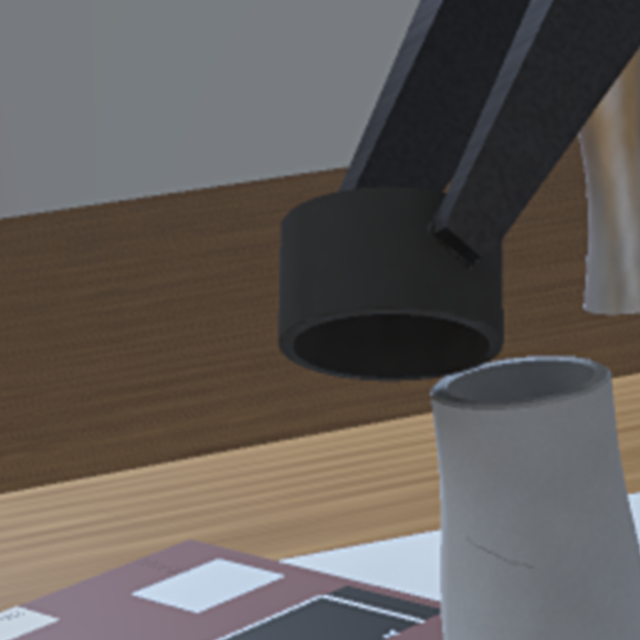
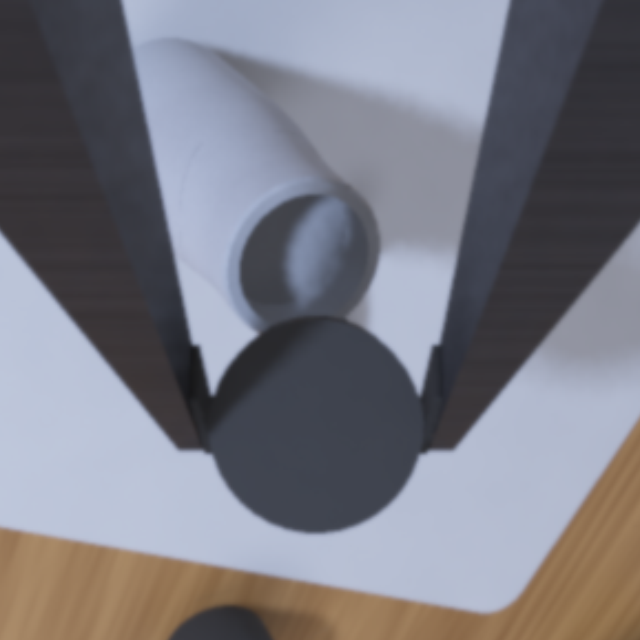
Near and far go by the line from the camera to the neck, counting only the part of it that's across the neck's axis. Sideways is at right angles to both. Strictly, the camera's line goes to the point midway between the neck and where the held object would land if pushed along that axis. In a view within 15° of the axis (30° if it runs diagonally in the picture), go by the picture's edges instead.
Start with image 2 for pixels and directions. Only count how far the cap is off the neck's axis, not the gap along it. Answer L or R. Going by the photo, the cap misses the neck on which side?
L

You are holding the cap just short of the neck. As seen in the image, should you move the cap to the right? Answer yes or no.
Yes

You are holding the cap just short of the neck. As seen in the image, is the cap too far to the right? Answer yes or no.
No

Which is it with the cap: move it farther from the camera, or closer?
Move it closer to the camera, 15.7 mm.

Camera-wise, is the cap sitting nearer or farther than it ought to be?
farther

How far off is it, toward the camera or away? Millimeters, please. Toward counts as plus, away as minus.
-15.7 mm

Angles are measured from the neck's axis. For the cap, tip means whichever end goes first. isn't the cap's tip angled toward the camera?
no

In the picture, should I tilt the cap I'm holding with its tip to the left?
Yes
